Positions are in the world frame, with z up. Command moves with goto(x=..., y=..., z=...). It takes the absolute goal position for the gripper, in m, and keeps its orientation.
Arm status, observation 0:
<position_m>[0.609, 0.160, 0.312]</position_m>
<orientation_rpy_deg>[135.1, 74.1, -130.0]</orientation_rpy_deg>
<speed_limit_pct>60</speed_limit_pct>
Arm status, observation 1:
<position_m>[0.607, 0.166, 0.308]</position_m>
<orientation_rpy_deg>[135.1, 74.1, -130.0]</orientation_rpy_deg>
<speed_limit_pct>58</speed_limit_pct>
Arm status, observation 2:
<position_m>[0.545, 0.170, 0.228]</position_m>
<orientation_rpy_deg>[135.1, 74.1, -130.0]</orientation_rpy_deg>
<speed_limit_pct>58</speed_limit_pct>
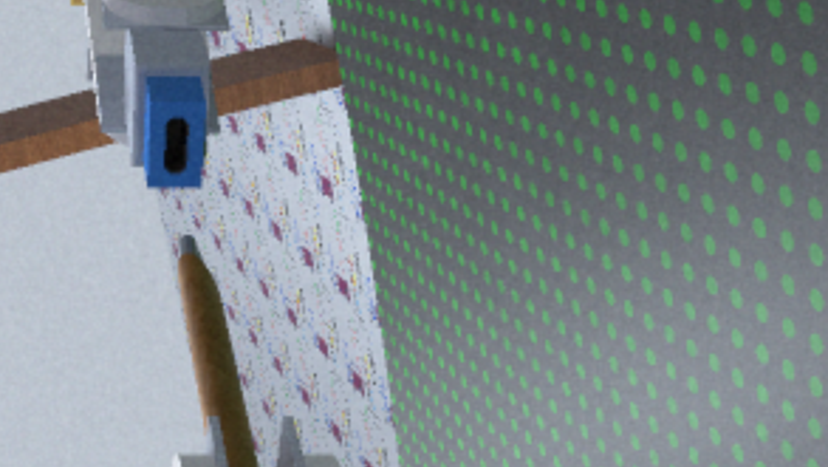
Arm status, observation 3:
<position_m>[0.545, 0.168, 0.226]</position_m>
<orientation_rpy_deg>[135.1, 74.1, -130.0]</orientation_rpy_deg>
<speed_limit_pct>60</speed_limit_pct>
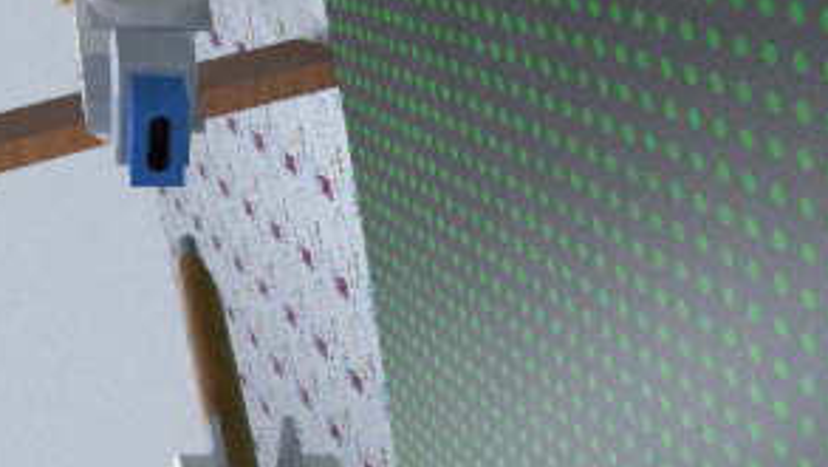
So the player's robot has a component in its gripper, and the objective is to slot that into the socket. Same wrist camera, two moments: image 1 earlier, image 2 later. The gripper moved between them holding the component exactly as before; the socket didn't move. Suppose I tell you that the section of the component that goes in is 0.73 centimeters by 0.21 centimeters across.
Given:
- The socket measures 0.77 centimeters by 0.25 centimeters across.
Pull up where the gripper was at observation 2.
[0.545, 0.170, 0.228]

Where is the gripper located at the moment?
[0.545, 0.168, 0.226]
